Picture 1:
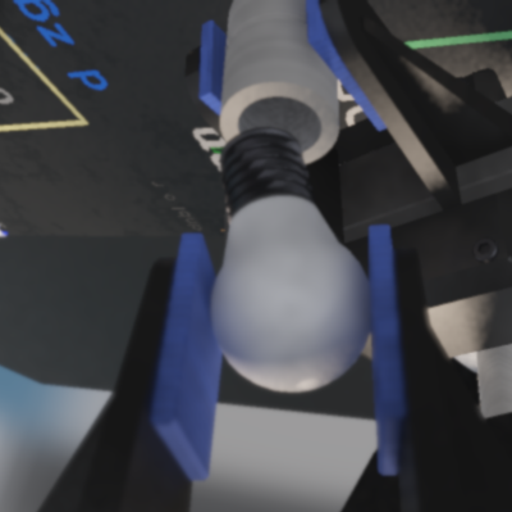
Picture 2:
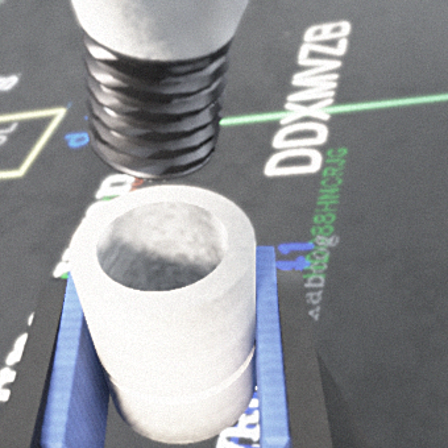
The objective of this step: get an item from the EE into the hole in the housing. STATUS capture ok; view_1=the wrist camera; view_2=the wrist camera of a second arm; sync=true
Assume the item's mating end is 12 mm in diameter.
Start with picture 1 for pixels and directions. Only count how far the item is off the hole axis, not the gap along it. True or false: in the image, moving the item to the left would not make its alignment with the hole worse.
False
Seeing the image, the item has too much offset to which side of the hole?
The left
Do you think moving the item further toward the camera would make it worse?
Yes
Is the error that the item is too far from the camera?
No
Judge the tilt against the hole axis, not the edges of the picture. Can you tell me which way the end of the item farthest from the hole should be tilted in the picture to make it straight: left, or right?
Left
